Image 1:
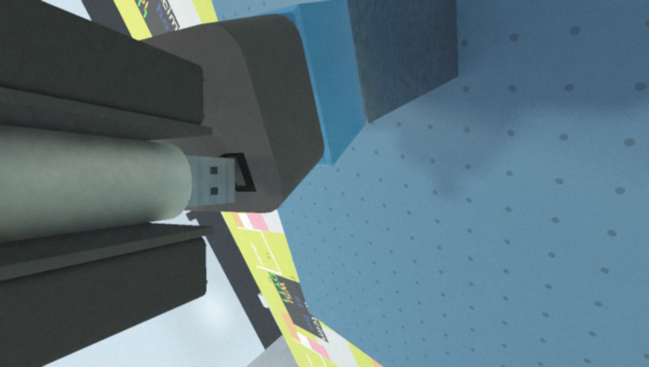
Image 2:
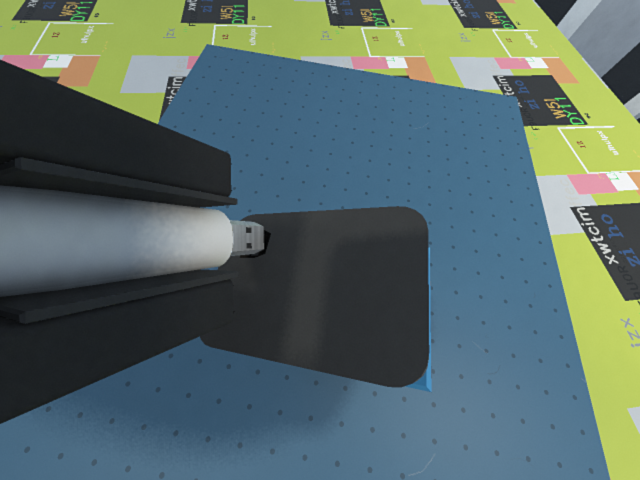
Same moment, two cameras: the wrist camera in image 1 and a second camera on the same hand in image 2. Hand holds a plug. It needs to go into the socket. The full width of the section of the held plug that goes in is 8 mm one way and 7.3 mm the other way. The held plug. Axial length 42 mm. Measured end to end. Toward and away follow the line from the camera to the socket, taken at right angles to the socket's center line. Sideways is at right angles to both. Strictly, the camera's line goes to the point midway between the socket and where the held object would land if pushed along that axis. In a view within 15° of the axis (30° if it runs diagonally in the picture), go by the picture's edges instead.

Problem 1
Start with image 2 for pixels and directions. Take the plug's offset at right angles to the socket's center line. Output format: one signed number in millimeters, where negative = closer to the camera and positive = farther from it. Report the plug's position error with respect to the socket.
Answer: -0.9
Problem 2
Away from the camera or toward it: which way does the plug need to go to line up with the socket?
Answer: away
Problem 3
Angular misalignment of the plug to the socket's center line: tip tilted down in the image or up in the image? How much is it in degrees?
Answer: Up, 24 deg
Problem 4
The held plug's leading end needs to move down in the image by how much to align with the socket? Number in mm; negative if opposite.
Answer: +0.5
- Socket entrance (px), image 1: (234, 173)
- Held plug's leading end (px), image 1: (220, 180)
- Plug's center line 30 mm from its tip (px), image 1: (30, 183)
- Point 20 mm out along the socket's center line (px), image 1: (156, 233)
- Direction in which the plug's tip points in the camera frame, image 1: [0.40, -0.02, 0.91]
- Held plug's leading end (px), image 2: (252, 237)
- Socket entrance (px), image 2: (256, 243)
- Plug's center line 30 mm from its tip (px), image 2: (115, 239)
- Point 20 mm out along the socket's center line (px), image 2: (199, 199)
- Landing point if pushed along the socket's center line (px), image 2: (259, 243)
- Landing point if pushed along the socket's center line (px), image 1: (229, 173)
